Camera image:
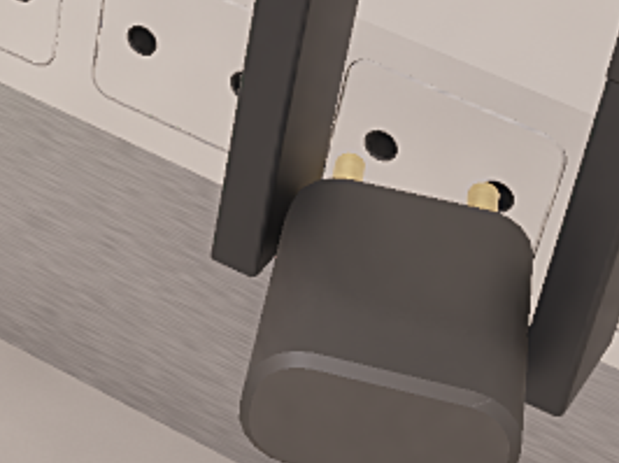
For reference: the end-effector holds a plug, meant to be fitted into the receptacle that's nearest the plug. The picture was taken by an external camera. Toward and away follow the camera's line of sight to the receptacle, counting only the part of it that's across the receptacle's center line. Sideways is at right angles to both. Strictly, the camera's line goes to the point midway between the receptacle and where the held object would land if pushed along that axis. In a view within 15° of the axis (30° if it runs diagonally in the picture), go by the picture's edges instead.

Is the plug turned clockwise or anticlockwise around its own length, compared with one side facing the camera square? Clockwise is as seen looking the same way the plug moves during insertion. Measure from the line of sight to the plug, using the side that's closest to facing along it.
clockwise
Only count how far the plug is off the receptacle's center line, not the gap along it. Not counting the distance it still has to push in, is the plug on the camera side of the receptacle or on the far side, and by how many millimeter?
On the camera side, 9.5 mm.
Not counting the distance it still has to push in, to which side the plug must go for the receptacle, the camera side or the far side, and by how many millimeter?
To the far side, 9.5 mm.
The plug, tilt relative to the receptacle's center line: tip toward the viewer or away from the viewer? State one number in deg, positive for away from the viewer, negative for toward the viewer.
13
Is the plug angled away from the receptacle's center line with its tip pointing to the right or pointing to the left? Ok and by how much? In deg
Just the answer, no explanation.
left, 15°
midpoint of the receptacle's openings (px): [437, 170]
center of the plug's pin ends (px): [416, 178]
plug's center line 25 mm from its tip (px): [402, 271]
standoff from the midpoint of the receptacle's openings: 15.9 mm
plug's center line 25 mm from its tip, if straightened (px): [339, 270]
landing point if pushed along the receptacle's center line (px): [461, 125]
